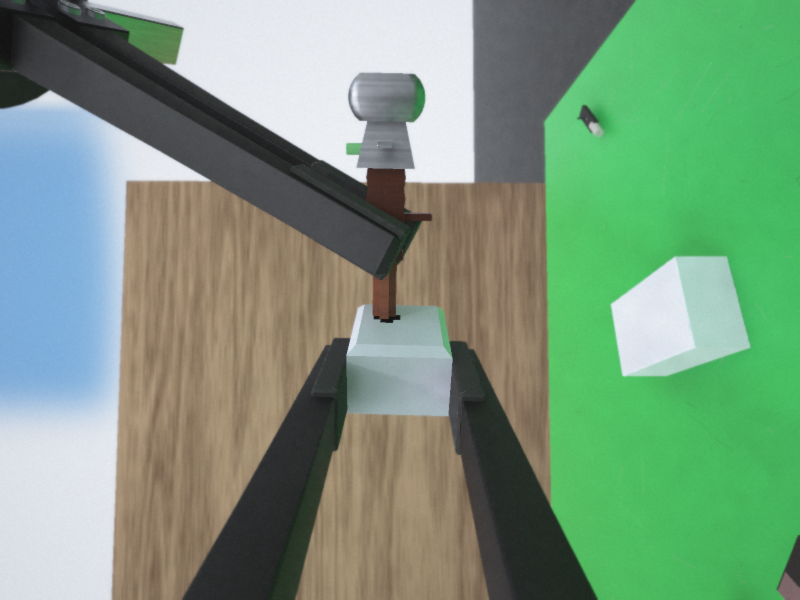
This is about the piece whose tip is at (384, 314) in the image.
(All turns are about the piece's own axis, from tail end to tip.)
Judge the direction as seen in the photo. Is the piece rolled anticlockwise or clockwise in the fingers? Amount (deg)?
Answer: 17 deg anticlockwise
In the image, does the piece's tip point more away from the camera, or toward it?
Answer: Away
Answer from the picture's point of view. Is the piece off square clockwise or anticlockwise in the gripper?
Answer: Anticlockwise
